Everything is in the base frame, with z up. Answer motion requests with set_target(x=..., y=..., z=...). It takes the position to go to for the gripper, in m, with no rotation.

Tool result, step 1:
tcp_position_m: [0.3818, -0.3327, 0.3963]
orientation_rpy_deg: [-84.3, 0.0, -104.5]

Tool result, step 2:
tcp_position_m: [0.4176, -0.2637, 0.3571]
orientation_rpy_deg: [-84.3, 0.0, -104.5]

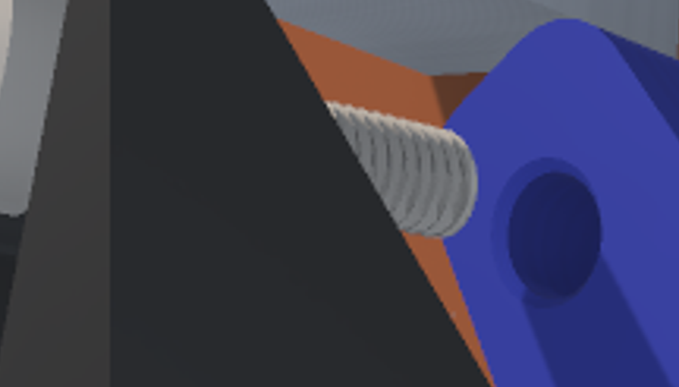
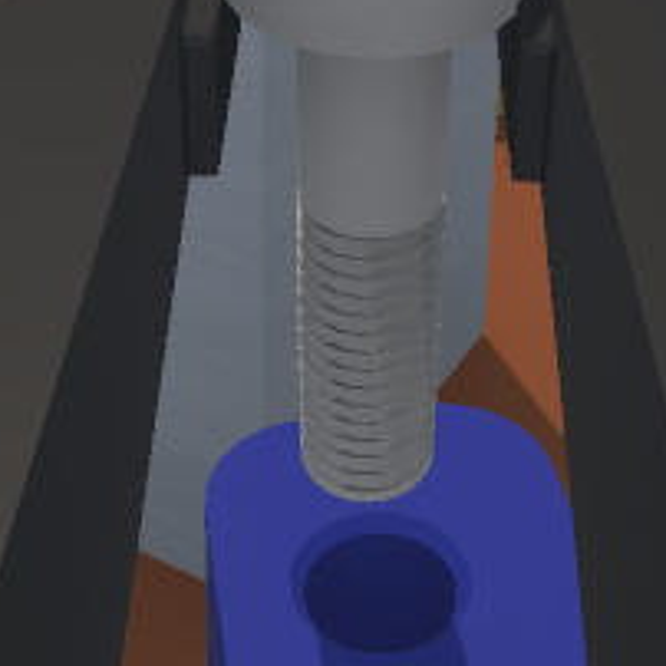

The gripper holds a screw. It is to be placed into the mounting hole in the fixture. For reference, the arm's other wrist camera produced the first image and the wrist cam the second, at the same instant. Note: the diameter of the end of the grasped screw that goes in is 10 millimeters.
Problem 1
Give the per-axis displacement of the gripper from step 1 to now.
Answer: [0.0358, 0.0690, -0.0392]

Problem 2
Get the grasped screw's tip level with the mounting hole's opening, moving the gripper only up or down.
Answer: set_target(x=0.4176, y=-0.2637, z=0.3472)

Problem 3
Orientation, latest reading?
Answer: [-84.3, 0.0, -104.5]

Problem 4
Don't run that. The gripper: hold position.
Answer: set_target(x=0.4176, y=-0.2637, z=0.3571)
